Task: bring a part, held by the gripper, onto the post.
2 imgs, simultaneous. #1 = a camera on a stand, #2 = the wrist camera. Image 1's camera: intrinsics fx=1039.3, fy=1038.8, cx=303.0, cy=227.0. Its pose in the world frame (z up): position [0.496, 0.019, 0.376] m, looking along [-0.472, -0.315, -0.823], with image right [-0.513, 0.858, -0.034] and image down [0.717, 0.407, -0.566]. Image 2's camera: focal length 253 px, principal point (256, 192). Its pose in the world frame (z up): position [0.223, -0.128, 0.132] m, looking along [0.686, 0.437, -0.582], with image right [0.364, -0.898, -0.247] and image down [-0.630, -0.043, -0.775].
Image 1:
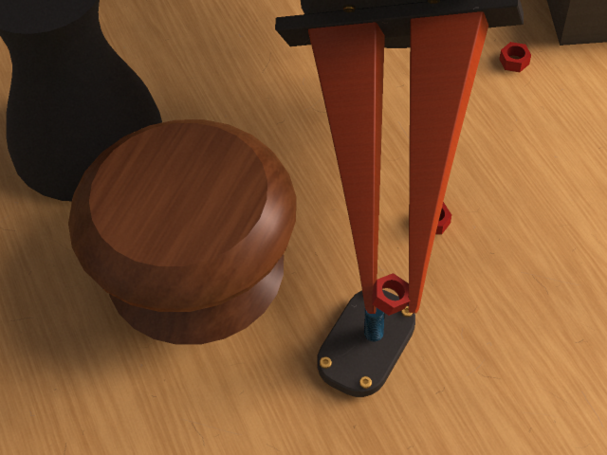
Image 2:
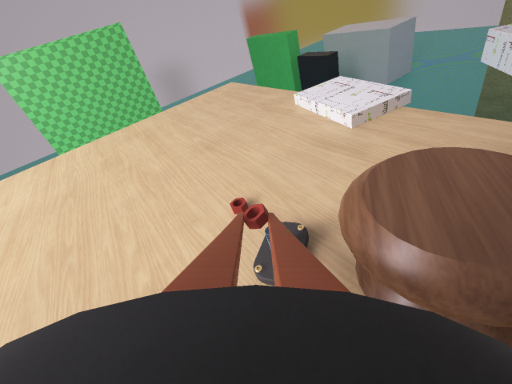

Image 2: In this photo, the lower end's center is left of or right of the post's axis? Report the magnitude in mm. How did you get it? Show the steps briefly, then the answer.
Lower end at (259, 220), post at (271, 229)
Gap along the axis ≈ 9.1 mm
Pushed straight on, it lands at (262, 231)
Its miss has a component of 8.1 px left
Scale that way ≈ 1.7 px/mm
Offset = 8.1 / 1.7 = 4.8 mm
Answer: Left, 4.8 mm
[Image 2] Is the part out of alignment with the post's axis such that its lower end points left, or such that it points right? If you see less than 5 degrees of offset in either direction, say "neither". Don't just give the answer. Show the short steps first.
Lower end at (259, 220)
10 mm back along its center line: (250, 208)
If it were straight, that would be at (254, 207)
The difference has a component of 4.6 px left
At about 1.83 px/mm, that's 4.6 / 1.83 = 2.5 mm
Its upper end leans asin(2.5 / 10) = 14° that way, so its lower end points right
Answer: Right
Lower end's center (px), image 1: (388, 298)
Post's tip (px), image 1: (374, 309)
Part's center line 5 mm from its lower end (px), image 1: (392, 292)
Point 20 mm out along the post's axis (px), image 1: (376, 282)
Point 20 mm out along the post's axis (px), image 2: (263, 204)
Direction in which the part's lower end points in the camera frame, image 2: [0.49, 0.70, 0.52]
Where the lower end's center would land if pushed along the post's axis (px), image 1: (387, 310)
